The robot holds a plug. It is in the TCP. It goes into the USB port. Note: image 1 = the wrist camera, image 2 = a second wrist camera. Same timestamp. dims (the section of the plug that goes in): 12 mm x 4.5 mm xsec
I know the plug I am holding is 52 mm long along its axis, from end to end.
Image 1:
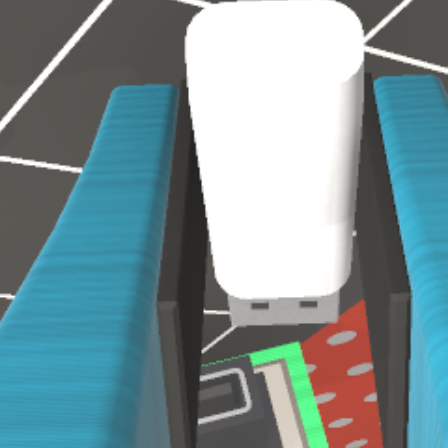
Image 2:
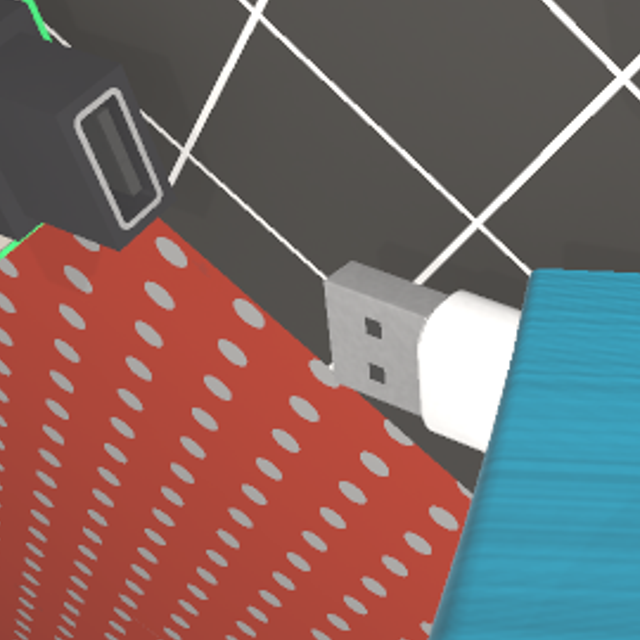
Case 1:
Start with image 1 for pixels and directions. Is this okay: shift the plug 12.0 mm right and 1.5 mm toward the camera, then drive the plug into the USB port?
Not yet. That move goes the wrong way. Roll the plug 13° counterclockwise, as seen from its back end. Shift the plug 12.0 mm left and 1.5 mm toward the camera. Then slide it straight in.
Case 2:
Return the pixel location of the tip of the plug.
[284, 306]
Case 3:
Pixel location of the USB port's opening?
[196, 401]
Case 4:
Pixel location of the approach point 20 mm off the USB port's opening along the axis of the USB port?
[182, 343]
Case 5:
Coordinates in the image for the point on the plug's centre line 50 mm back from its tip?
[275, 54]
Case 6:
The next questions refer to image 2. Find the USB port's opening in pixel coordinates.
[120, 160]
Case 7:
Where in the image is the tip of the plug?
[341, 321]
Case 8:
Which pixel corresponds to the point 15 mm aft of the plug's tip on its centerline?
[470, 370]
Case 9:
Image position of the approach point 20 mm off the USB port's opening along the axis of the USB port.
[284, 218]
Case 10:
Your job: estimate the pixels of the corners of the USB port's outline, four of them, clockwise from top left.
[78, 121], [114, 92], [158, 196], [125, 225]
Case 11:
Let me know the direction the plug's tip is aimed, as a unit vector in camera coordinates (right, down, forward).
[-0.88, -0.34, 0.33]
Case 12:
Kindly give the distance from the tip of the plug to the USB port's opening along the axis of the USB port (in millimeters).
23.1 mm
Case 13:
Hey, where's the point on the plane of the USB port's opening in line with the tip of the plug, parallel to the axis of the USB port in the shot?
[162, 253]
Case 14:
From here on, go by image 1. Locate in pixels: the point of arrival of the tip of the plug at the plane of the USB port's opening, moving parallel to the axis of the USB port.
[286, 376]
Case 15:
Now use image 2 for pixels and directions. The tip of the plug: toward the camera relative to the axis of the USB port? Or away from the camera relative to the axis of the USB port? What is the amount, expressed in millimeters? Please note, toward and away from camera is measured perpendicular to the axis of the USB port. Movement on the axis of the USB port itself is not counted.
away, 9.6 mm
